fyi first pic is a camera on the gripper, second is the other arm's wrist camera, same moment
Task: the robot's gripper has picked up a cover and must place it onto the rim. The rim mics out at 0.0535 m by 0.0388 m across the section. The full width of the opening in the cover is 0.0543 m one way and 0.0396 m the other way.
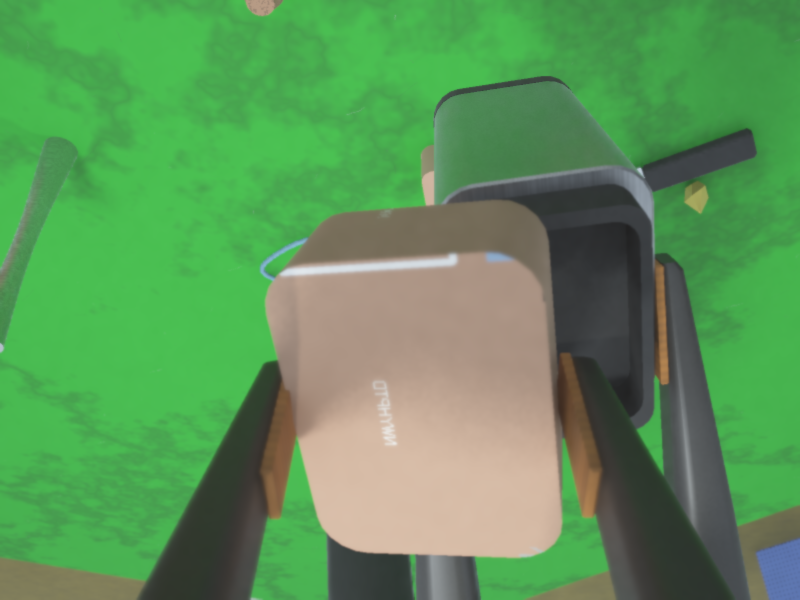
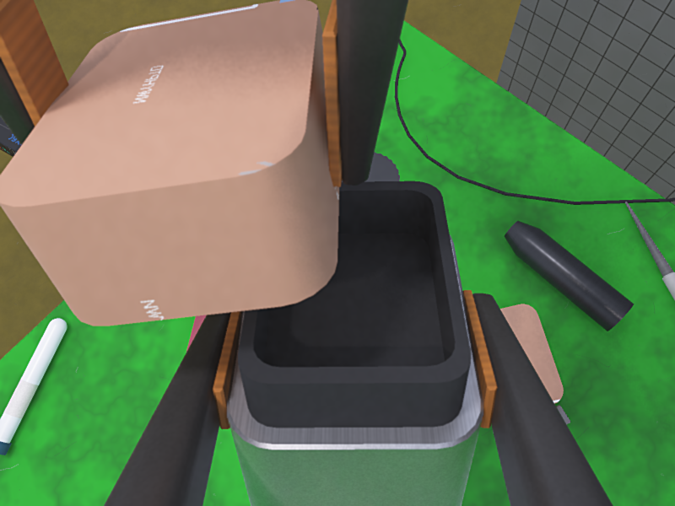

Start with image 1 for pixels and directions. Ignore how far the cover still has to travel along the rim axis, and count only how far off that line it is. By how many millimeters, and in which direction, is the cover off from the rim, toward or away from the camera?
7 mm toward the camera
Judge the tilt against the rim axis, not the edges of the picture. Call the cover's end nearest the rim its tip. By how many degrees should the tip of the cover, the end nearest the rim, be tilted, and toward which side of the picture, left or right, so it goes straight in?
9° to the left
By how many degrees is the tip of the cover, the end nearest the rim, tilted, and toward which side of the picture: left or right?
9° to the right
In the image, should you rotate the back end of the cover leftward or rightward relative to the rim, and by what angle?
Rightward, 9°
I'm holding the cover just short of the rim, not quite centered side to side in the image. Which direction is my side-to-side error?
Leftward.
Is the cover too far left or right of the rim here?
left
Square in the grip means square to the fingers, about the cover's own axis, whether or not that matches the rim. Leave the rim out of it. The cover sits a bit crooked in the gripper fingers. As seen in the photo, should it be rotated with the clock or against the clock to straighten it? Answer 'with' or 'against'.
with
